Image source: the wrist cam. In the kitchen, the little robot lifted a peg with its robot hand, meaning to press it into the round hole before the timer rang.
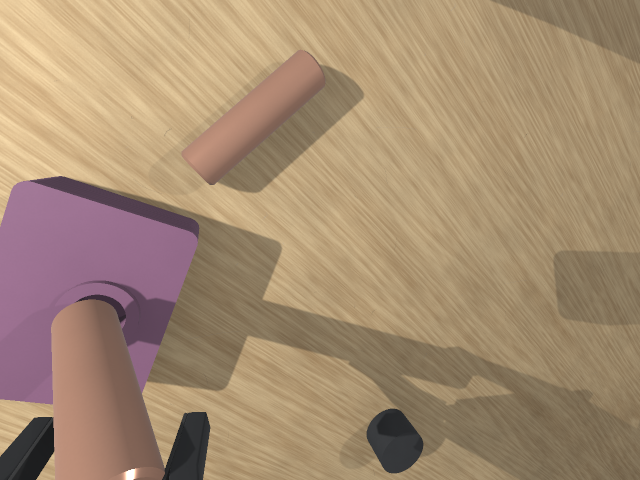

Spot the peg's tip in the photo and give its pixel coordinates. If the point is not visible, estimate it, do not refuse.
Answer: (85, 321)
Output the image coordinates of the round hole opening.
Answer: (97, 318)
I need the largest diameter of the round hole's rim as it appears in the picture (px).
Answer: 59 px
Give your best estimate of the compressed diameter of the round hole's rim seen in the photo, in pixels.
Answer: 46 px
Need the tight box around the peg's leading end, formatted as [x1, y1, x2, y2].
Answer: [55, 300, 113, 342]
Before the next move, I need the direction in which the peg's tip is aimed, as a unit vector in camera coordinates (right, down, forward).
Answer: [-0.61, -0.35, 0.71]
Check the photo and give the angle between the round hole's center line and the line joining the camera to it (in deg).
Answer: 30°
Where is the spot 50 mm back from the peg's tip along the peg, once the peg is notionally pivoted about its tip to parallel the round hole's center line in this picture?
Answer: (36, 390)
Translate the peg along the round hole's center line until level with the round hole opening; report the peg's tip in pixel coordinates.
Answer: (93, 311)
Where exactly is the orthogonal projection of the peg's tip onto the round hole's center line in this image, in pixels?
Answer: (90, 328)
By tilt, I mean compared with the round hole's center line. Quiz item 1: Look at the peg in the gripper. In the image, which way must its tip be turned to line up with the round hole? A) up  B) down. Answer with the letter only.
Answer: B
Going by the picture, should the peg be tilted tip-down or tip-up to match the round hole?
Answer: tip-down
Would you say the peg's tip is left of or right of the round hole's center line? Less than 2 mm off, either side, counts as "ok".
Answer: ok
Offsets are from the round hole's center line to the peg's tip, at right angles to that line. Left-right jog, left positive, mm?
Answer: -1 mm
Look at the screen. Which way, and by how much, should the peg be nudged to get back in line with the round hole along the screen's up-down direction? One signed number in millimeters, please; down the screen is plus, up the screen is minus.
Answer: +4 mm
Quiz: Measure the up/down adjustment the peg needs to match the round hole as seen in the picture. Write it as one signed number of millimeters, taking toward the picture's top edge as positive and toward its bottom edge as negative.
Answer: -4 mm
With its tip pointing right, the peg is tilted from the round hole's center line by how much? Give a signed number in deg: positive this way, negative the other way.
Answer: -19
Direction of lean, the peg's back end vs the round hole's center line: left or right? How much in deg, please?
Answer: right, 19°
